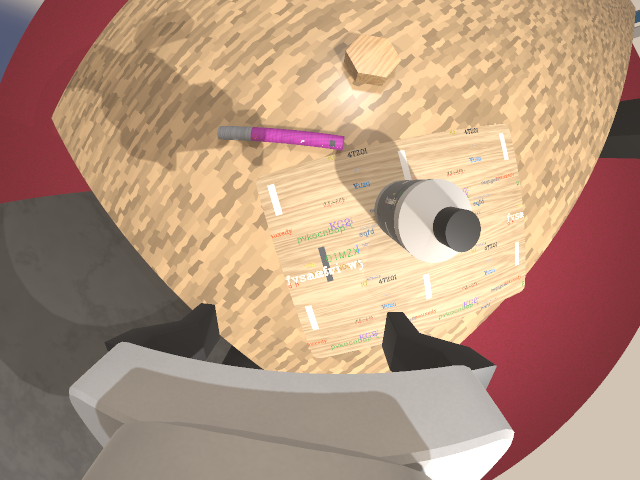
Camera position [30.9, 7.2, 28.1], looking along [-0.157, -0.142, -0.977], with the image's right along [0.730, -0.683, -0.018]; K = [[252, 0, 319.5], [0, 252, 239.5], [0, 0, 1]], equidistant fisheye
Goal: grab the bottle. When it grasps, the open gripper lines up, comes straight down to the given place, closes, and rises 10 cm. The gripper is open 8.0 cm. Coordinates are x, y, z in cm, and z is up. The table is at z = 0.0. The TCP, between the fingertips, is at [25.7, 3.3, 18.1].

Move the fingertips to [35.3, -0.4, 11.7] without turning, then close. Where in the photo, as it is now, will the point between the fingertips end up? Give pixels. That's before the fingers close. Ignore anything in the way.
[443, 225]

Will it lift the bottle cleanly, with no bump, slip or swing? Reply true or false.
true

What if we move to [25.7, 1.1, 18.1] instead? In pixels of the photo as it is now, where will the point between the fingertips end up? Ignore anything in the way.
[331, 356]

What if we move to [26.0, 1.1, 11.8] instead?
[333, 299]

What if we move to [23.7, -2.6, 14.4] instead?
[344, 368]

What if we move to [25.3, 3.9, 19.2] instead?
[280, 340]

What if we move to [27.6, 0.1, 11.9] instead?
[358, 294]

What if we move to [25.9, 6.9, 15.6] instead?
[259, 256]

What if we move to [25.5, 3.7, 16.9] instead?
[293, 313]

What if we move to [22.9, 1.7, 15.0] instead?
[290, 343]
